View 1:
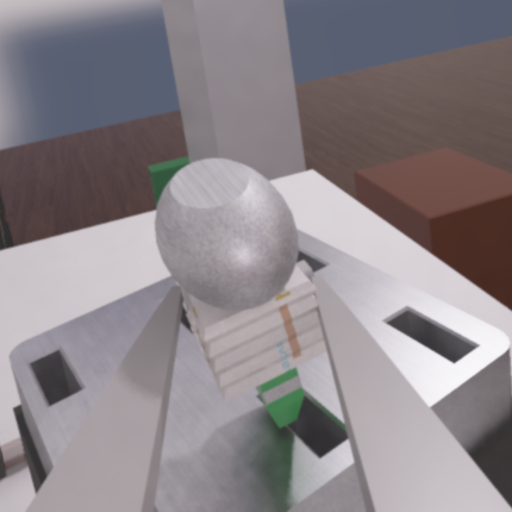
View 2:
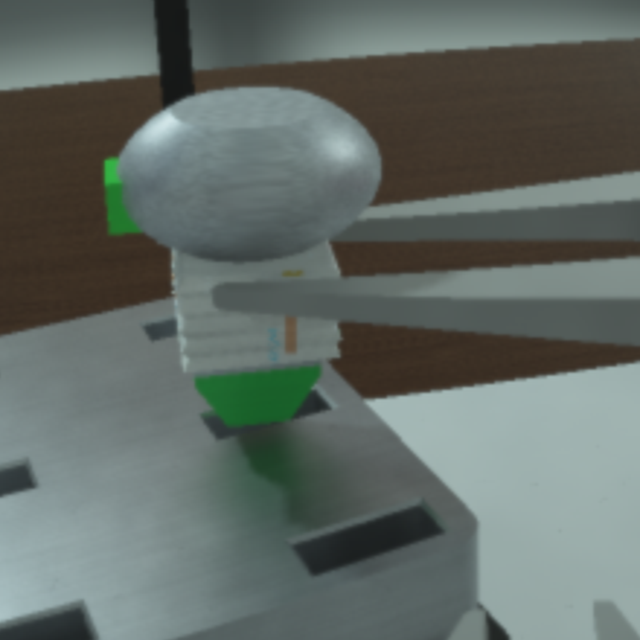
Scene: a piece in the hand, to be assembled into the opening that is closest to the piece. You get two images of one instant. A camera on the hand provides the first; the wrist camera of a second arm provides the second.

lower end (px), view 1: (278, 406)
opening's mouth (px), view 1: (302, 413)
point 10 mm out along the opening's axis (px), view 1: (298, 385)
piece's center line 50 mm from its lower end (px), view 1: (235, 269)
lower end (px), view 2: (257, 416)
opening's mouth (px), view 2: (268, 410)
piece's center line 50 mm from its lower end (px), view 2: (250, 230)
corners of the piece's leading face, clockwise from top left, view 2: (225, 412), (286, 406), (289, 420), (228, 426)
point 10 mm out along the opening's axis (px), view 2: (264, 374)
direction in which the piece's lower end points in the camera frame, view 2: [-0.07, 0.87, 0.48]
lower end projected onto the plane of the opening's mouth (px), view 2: (258, 426)
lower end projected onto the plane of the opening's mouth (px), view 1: (279, 414)
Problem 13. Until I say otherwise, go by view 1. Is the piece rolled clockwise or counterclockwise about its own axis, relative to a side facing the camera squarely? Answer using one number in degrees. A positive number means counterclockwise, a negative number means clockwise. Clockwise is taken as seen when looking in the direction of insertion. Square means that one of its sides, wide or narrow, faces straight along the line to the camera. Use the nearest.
10.1
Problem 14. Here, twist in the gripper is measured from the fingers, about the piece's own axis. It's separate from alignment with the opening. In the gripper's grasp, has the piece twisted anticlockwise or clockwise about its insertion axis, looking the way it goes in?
Anticlockwise
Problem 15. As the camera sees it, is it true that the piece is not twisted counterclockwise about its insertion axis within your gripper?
No
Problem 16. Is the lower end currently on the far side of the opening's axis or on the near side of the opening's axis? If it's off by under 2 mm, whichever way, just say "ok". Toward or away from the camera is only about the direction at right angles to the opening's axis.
ok
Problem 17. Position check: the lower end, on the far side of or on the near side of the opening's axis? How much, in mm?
far side, 1.1 mm
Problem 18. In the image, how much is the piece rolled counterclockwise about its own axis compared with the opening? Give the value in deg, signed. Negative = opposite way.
-13.6
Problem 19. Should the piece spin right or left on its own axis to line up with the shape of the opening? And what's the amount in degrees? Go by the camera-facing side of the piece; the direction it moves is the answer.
right, 13.6°
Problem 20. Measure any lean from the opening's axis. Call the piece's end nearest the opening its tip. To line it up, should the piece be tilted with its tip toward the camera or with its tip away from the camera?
Tilt it 4.5° with its tip toward the camera.
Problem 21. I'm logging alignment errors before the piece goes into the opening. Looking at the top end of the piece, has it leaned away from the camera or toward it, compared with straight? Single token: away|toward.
toward
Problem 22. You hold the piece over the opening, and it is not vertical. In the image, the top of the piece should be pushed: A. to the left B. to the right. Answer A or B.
B
